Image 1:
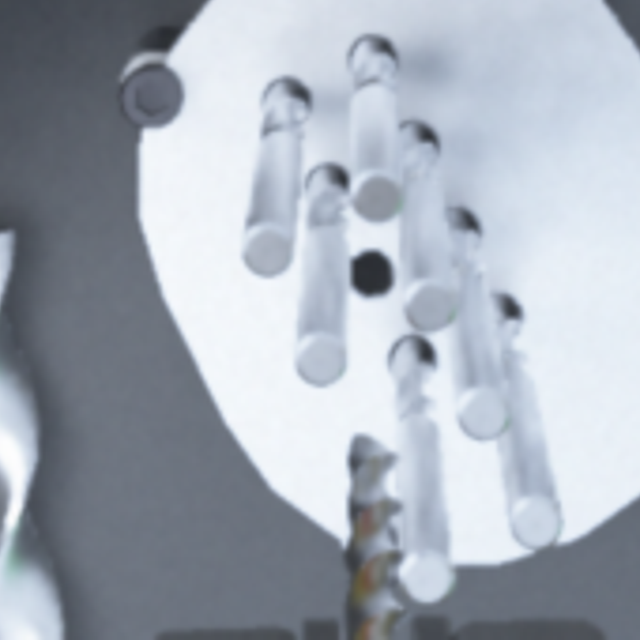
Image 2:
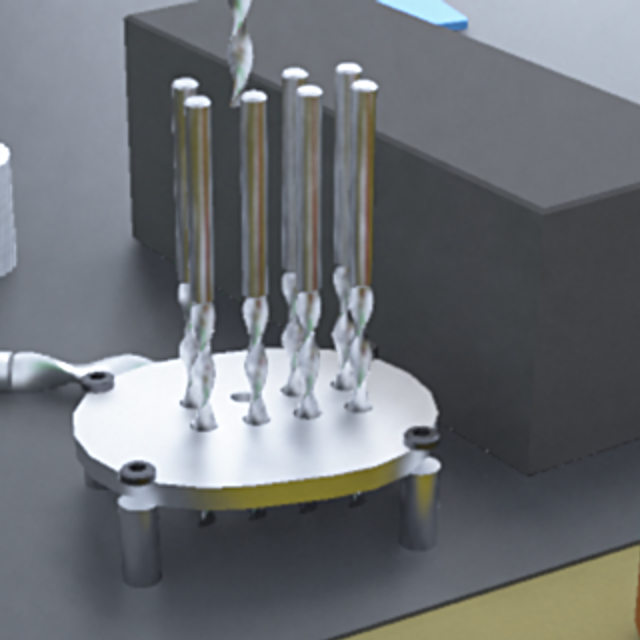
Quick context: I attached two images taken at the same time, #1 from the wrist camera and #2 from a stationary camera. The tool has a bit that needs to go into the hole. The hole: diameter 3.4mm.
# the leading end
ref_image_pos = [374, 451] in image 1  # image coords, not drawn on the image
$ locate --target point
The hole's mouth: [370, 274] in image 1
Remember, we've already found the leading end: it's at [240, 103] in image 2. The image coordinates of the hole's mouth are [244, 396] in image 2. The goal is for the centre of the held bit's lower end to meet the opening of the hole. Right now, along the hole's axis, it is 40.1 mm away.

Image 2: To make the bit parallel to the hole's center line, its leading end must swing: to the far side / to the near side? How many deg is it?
0 degrees
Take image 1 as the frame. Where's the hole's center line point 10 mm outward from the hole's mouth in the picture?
[371, 311]
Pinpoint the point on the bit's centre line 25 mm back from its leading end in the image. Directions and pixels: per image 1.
[375, 613]
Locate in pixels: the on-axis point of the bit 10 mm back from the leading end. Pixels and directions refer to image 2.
[239, 23]
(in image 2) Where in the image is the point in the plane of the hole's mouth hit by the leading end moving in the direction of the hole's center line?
[244, 396]
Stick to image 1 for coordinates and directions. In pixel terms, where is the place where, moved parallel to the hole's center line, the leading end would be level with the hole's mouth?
[370, 274]
